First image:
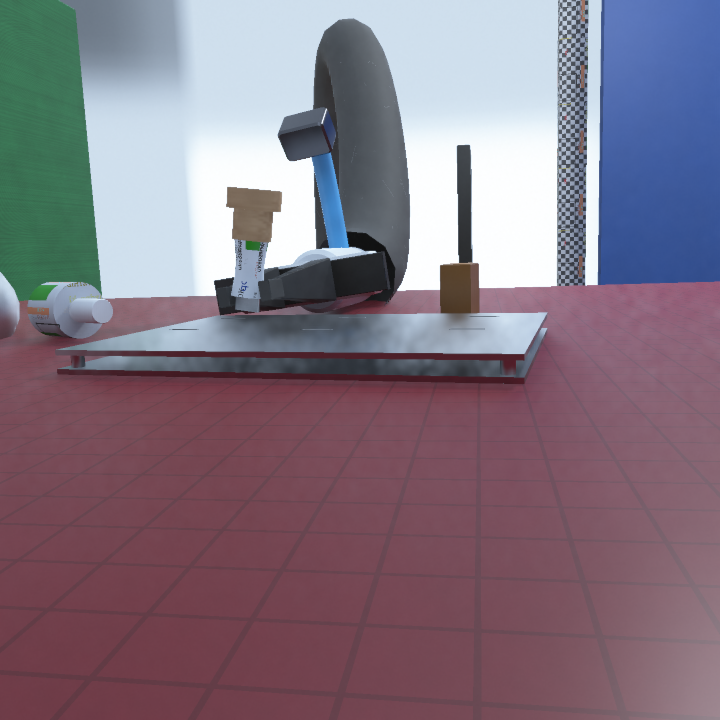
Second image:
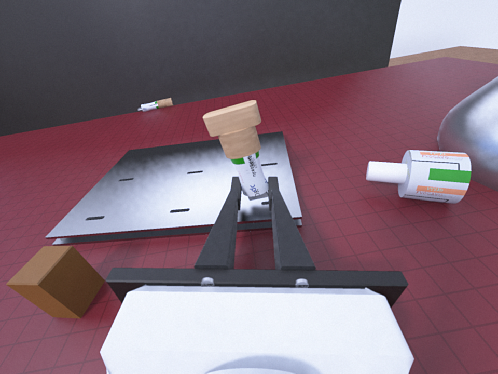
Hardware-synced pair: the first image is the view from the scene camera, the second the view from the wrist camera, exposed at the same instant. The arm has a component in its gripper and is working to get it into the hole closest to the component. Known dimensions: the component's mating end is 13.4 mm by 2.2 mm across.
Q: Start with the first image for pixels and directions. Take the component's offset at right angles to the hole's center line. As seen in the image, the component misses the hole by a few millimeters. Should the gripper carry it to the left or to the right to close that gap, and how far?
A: To the left, 7.1 mm
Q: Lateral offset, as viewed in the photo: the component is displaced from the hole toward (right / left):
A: Right
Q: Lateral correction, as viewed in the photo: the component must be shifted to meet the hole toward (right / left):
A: Left
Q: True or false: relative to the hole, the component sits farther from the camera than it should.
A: False
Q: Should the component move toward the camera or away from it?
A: away
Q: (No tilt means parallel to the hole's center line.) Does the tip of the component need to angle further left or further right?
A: Further right
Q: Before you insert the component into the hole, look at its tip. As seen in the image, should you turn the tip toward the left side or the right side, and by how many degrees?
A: The right side, 7 degrees
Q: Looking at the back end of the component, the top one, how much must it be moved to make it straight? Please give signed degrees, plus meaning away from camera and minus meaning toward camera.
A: +3°
